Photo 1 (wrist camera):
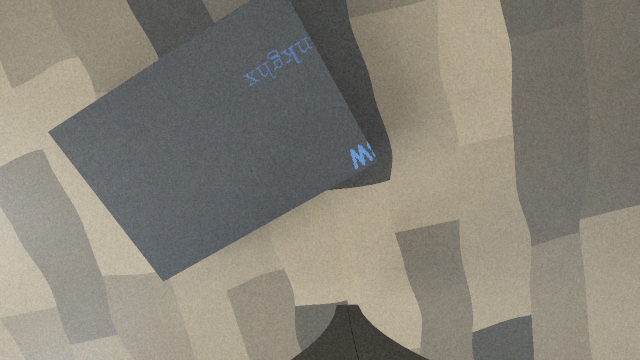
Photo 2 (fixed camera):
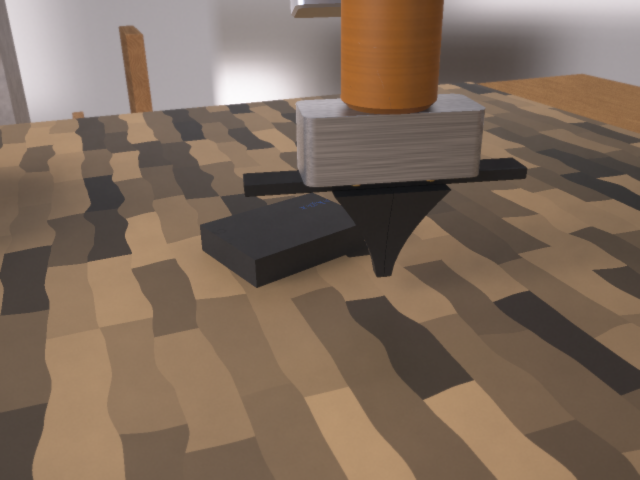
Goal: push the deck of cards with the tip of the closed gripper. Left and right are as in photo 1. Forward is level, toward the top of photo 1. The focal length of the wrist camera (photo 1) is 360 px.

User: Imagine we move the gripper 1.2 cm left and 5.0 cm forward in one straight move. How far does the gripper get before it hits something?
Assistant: About 4.1 cm

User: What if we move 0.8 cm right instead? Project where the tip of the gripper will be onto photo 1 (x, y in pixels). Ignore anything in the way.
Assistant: (370, 311)

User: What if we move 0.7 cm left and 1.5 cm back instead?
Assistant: (326, 346)

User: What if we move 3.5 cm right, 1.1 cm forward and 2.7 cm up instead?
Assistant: (478, 333)

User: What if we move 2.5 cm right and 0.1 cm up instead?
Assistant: (417, 312)
